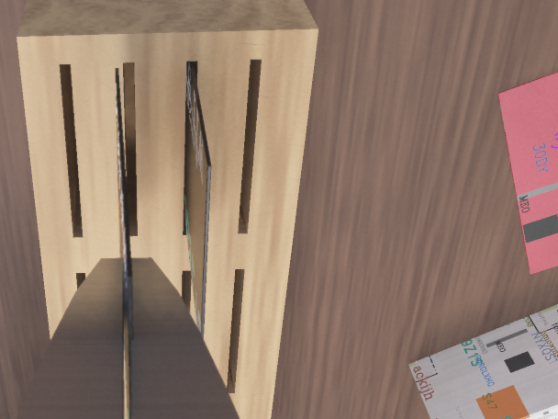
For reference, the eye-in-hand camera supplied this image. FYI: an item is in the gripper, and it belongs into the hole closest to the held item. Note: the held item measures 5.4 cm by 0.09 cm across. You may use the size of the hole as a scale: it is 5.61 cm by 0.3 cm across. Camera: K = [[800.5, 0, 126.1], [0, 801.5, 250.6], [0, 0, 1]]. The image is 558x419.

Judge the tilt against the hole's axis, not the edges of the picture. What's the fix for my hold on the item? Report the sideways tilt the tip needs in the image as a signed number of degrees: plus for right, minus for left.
2°
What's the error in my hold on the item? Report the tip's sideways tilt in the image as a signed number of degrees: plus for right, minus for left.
-2°
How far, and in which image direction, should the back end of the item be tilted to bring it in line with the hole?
2° to the left
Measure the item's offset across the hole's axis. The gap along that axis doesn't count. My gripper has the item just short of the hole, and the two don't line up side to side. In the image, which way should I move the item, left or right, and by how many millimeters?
Right, 3.3 mm
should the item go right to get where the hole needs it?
yes
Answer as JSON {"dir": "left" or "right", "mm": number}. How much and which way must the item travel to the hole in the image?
{"dir": "right", "mm": 3.3}
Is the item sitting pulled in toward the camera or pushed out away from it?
Pulled in toward the camera, 4.0 mm.
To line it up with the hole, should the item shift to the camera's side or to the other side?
the other side
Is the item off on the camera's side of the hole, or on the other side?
the camera's side
